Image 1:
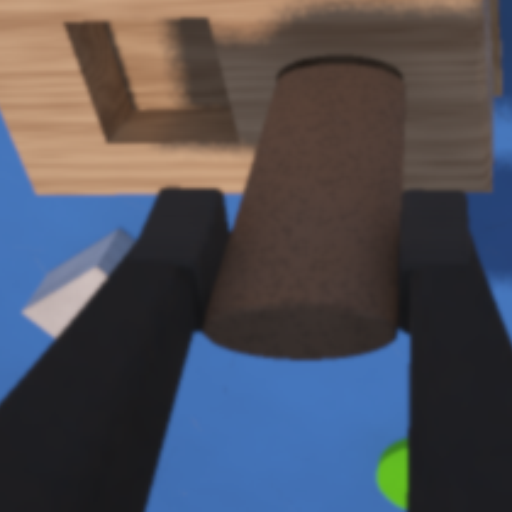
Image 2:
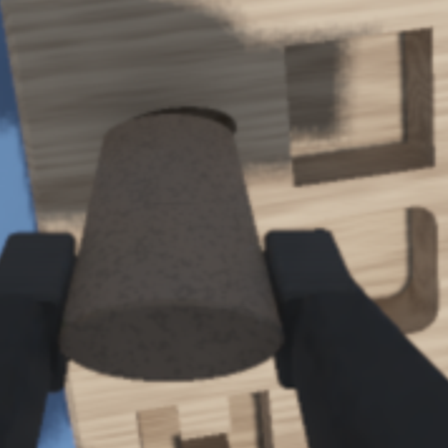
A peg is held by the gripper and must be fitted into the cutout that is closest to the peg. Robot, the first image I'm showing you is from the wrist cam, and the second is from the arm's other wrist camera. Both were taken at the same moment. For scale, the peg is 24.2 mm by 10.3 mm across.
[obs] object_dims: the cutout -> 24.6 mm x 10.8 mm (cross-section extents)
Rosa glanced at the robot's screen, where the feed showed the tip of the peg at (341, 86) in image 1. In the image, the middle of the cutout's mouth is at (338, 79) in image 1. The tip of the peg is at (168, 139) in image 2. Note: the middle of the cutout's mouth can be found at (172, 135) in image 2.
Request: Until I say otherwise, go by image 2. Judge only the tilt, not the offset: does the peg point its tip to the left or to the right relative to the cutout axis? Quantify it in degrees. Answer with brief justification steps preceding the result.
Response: Tip at (168, 139)
50 mm back along its center line: (170, 309)
If it were straight, that would be at (209, 306)
The difference has a component of 37.8 px to the left
At about 8.72 px/mm, that's 37.8 / 8.72 = 4.3 mm
Its rear end leans asin(4.3 / 50) = 5° that way, so its tip points to the right
Answer: right, 5°
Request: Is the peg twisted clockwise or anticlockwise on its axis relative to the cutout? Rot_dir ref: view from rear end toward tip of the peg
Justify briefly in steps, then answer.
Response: Across its tip, its midline runs from (107, 140) to (230, 139)
Matched to the cutout, that would run from (107, 146) to (229, 133)
So it's rolled about 6° clockwise
Answer: clockwise
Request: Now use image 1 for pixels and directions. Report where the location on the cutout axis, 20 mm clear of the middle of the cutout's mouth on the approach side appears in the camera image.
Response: (316, 144)
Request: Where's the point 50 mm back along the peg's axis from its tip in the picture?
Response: (305, 297)
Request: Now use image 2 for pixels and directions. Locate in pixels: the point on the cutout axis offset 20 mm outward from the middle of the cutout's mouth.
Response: (184, 182)
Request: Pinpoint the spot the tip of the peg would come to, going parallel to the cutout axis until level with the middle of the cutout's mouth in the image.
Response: (167, 135)
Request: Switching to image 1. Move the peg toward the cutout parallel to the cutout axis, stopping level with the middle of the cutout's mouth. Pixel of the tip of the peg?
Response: (343, 79)
